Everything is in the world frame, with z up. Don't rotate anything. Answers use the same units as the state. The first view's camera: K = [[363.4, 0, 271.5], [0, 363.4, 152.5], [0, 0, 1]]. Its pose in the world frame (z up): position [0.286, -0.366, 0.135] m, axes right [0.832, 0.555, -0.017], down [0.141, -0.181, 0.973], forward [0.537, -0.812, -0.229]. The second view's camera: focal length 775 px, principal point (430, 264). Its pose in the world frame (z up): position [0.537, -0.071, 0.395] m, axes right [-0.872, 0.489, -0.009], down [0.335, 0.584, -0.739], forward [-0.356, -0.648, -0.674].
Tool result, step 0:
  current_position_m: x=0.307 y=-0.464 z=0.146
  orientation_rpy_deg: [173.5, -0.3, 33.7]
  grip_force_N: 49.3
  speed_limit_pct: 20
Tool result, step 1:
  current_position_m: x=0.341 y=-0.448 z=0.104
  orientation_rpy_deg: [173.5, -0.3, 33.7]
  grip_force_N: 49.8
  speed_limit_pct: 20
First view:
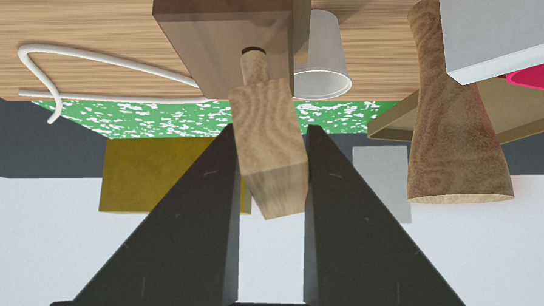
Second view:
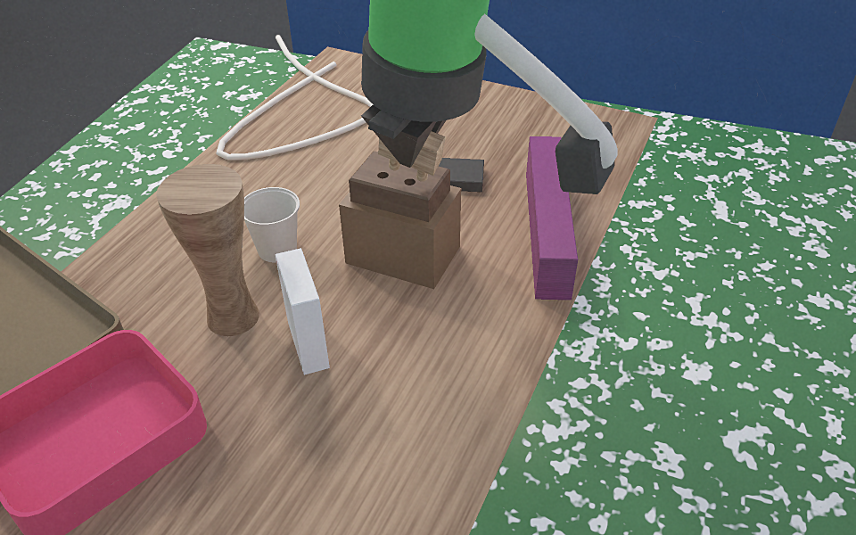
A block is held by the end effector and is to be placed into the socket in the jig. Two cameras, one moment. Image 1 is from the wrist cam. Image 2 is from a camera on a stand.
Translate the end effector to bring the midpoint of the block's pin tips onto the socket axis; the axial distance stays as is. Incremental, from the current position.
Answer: x=0.005 y=-0.009 z=0.000
